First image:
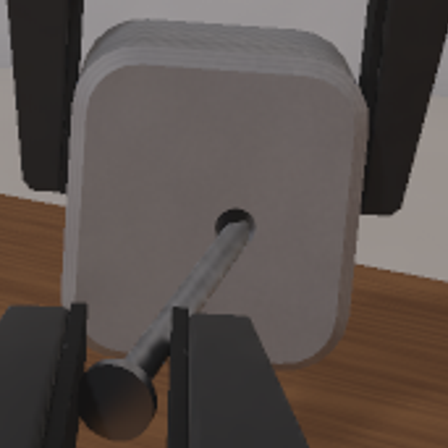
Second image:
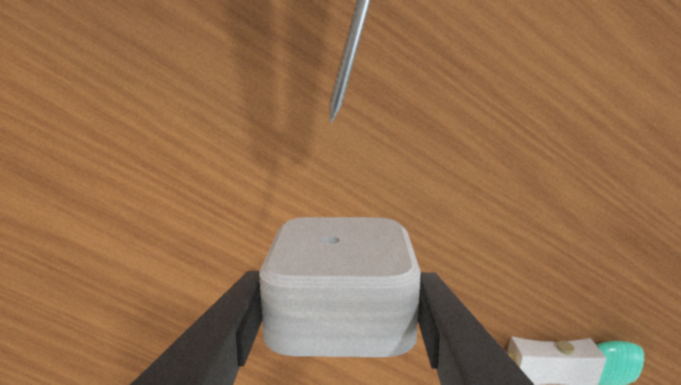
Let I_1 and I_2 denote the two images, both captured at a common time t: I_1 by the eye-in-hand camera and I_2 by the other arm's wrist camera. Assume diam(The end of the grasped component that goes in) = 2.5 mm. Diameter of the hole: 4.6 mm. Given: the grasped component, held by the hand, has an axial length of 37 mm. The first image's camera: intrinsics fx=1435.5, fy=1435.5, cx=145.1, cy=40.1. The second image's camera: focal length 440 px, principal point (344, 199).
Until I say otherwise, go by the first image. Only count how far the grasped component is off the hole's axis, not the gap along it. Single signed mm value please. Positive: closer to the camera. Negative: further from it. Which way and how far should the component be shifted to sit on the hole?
-10.4
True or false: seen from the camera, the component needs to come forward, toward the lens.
False
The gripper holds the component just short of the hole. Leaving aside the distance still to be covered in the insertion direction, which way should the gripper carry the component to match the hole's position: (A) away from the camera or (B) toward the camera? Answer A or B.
A
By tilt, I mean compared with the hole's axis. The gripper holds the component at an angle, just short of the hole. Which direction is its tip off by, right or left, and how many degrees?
Right, 16 degrees
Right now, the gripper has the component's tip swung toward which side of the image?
Right
